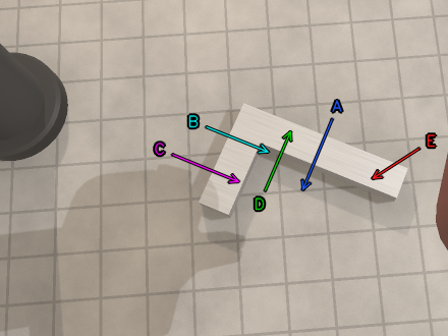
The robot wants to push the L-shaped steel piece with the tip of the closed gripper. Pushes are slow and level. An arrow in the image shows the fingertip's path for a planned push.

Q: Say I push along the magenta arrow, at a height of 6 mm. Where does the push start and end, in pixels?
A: From (172, 154) to (238, 181)

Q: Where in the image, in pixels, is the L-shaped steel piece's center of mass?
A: (291, 158)

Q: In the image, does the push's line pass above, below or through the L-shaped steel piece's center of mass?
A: Below it

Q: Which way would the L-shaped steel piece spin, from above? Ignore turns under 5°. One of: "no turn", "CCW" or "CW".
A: CCW
